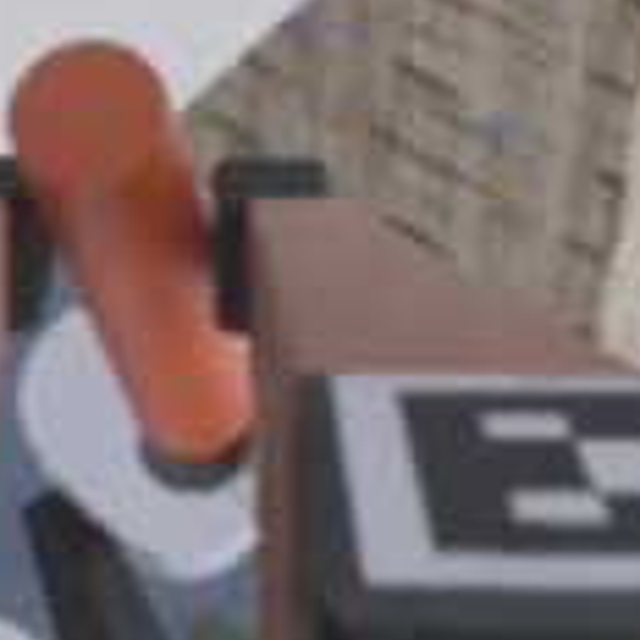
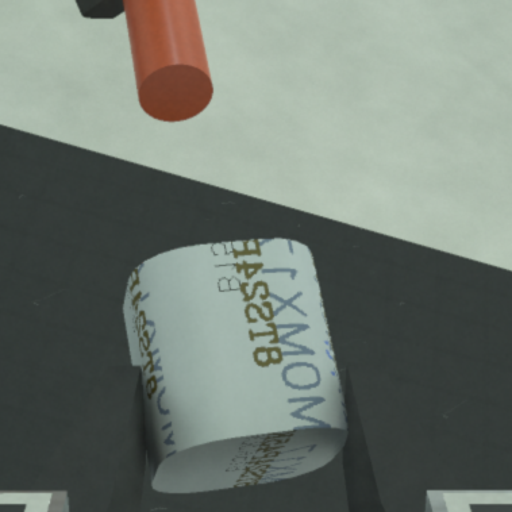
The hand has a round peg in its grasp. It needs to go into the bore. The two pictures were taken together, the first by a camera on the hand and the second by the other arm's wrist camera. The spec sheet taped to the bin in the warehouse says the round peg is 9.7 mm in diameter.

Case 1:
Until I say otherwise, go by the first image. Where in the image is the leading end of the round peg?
(192, 393)
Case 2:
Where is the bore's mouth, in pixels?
(193, 435)
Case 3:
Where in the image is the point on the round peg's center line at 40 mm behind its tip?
(106, 166)
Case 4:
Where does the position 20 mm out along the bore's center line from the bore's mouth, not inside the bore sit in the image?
(192, 402)
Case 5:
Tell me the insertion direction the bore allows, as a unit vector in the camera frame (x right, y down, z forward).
[0.03, 0.26, 0.96]
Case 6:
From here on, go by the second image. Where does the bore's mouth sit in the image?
(210, 275)
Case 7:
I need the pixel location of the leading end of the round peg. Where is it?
(175, 93)
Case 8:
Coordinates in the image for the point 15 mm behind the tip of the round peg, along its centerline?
(161, 16)
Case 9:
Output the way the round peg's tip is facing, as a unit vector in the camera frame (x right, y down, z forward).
[0.14, 0.84, -0.52]
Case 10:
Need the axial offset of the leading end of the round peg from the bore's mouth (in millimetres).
25.6 mm
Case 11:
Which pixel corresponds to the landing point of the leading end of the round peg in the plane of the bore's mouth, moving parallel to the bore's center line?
(210, 274)
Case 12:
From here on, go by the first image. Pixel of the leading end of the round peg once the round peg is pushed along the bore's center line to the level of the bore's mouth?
(193, 435)
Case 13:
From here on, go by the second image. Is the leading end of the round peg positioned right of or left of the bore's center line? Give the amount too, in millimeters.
0.0 mm
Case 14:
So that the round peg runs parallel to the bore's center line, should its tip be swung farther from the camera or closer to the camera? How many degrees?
farther, 14.2°
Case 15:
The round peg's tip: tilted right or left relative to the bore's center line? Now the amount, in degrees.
left, 0.4°
